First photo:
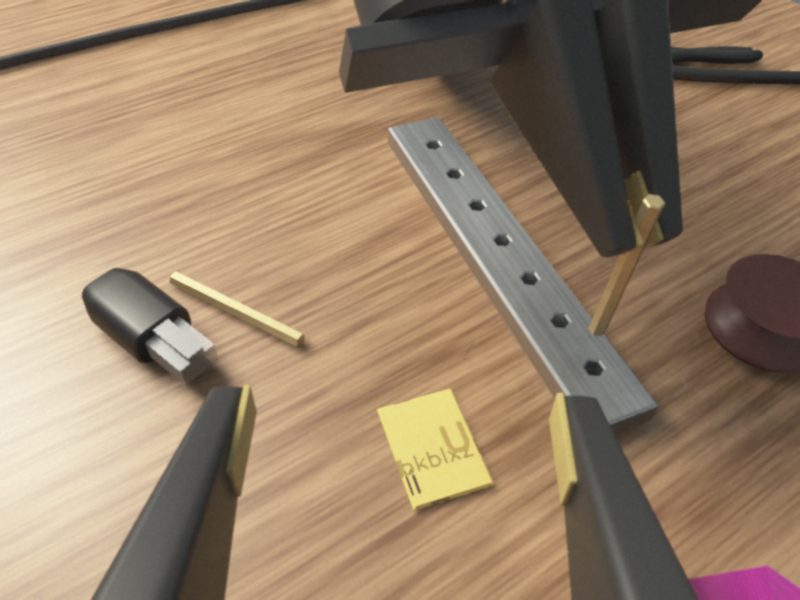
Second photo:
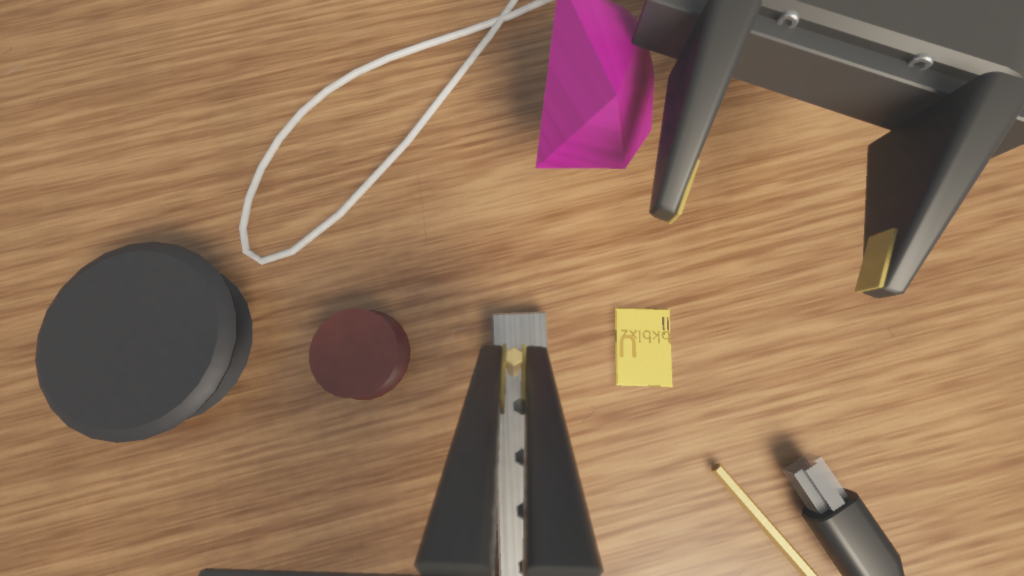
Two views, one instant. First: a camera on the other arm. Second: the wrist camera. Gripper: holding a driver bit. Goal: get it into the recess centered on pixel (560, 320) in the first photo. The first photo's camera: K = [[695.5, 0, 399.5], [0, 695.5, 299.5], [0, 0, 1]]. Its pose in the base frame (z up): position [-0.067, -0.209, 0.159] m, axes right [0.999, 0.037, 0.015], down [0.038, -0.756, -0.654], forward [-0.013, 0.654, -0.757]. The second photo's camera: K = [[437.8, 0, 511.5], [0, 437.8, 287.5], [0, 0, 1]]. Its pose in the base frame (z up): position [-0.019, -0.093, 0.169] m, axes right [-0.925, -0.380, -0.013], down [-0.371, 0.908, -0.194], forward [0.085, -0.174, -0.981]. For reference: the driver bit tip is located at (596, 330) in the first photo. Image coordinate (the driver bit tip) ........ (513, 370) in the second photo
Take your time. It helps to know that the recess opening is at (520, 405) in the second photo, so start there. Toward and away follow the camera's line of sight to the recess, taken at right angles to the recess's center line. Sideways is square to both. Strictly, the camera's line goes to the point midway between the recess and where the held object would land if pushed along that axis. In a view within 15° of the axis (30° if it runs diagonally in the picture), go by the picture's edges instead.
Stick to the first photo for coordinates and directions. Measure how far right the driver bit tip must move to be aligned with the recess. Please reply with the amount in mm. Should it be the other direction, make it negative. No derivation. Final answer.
-10

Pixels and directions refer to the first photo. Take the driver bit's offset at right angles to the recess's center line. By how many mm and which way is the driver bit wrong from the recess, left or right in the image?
10 mm right

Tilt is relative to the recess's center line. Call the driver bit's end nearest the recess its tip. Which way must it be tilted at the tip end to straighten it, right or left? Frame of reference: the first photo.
right

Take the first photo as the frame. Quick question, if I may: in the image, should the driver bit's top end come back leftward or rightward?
It should come back 2° leftward.

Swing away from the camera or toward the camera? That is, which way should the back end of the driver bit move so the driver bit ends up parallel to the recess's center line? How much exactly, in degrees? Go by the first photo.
3° away

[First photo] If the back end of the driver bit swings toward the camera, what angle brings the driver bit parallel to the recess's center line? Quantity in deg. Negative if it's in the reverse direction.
-3

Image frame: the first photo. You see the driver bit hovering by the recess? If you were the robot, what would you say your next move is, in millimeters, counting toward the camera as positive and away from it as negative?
-7 mm

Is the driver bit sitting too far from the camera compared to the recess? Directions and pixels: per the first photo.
No

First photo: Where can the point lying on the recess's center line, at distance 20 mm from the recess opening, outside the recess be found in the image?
(574, 271)

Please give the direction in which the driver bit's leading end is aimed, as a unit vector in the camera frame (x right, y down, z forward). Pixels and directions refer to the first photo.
[-0.03, 0.60, 0.80]

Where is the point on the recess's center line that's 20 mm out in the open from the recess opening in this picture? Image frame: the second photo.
(520, 409)

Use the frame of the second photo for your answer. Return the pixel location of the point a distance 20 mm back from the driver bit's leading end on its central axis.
(513, 365)

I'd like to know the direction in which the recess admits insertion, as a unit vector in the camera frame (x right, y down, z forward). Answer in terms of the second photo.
[0.01, 0.19, 0.98]

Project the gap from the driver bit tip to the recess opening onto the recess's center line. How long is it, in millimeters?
9 mm

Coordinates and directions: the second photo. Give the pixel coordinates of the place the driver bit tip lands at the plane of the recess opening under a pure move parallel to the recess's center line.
(513, 370)

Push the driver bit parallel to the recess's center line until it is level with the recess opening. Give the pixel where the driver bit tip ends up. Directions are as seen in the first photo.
(589, 350)

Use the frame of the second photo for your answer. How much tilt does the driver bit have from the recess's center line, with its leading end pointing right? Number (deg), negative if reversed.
-1
